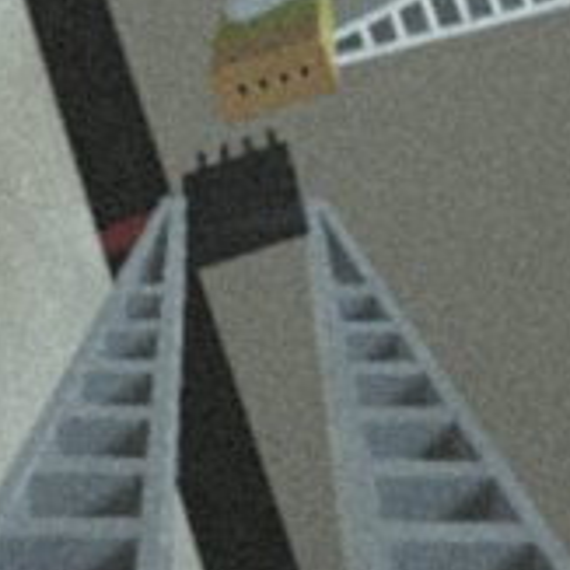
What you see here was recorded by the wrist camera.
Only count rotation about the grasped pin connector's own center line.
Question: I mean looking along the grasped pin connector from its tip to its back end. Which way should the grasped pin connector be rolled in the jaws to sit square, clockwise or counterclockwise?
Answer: counterclockwise

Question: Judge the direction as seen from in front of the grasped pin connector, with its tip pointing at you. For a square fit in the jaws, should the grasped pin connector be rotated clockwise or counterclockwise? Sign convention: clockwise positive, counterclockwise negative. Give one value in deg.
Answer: -17

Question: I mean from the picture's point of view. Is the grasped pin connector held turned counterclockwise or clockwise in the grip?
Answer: counterclockwise

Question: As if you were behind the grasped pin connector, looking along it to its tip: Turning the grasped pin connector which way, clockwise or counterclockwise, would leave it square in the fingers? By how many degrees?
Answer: clockwise, 17°
